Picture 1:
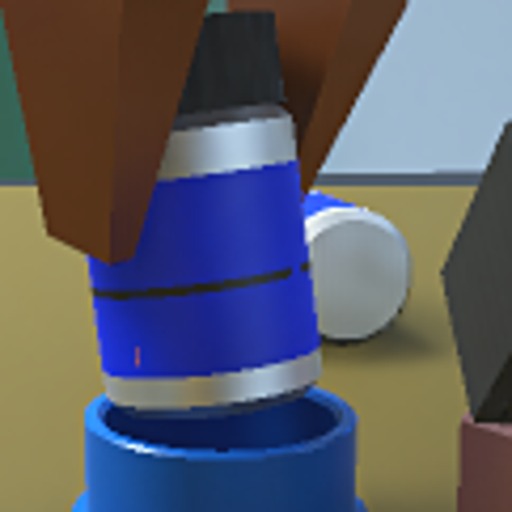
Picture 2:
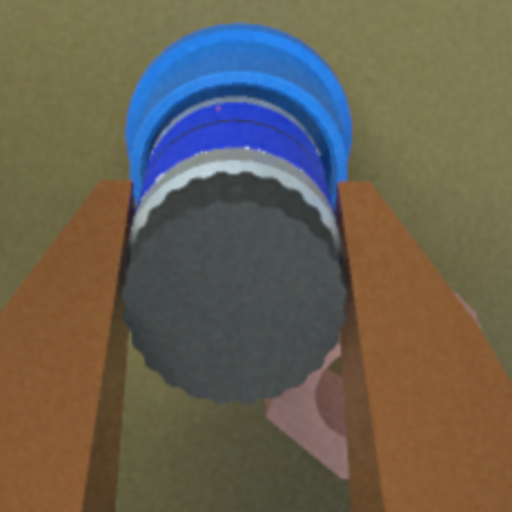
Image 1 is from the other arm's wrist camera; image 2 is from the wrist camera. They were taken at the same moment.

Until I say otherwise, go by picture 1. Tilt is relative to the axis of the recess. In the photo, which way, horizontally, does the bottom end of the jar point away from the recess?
Right

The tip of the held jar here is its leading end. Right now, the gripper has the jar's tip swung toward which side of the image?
Right

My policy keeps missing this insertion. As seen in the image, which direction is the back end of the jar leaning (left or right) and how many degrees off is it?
Left, 7 degrees

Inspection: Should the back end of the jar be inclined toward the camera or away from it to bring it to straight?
The back end should be inclined 6° toward the camera.

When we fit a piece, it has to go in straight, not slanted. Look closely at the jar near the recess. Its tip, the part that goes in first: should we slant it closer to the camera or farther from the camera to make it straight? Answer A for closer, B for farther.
B

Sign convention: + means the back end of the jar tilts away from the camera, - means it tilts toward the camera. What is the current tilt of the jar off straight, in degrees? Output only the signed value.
+6
